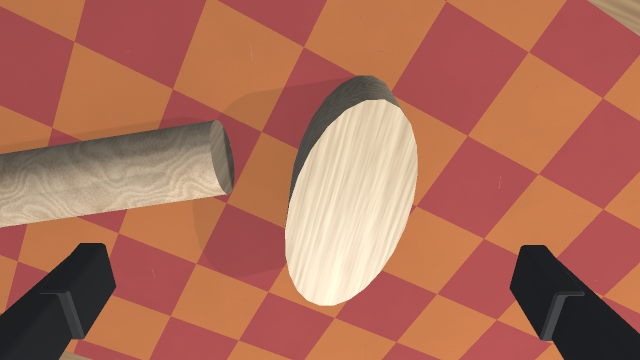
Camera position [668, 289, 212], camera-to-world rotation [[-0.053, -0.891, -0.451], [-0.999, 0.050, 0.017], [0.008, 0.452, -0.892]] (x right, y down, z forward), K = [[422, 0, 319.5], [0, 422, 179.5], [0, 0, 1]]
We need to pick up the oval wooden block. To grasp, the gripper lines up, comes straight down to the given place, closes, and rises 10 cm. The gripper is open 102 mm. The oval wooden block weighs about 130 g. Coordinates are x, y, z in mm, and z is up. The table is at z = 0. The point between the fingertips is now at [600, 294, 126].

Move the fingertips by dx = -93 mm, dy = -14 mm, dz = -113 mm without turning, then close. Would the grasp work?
No.
